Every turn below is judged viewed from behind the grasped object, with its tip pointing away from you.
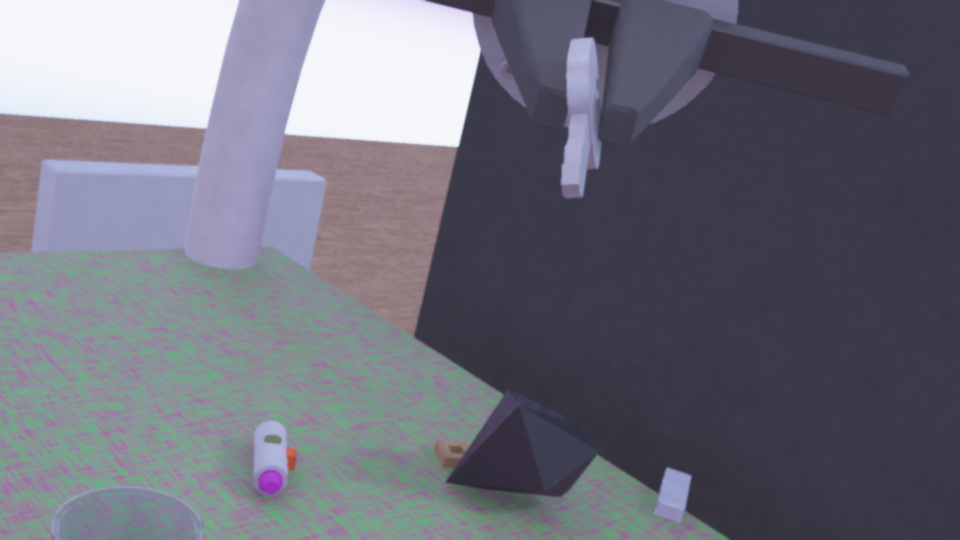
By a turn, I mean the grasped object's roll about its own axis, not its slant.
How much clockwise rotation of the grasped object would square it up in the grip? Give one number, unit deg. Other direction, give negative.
-19

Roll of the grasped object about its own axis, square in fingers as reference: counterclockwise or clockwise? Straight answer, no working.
clockwise
